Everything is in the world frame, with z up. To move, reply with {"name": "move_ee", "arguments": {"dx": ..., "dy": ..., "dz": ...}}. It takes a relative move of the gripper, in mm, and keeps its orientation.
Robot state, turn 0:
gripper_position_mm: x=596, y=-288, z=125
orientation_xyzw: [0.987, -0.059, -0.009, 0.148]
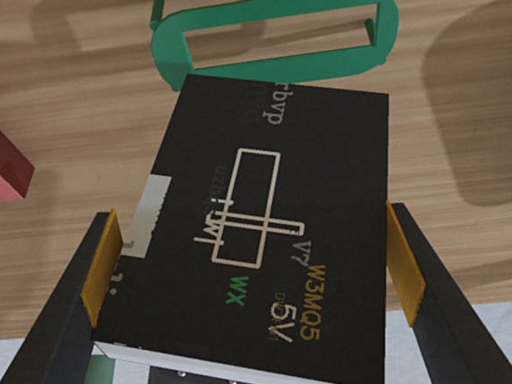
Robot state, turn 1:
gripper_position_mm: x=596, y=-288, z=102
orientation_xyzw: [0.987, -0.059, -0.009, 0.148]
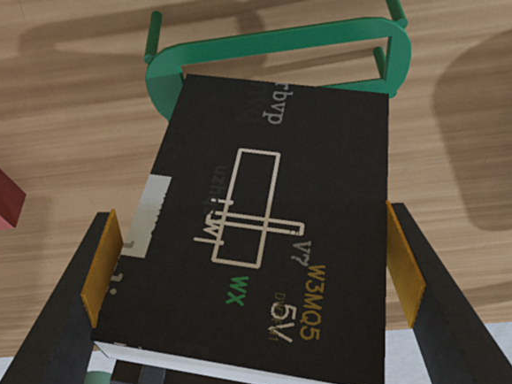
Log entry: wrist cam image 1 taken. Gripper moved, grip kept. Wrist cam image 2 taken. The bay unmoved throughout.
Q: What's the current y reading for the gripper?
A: -288
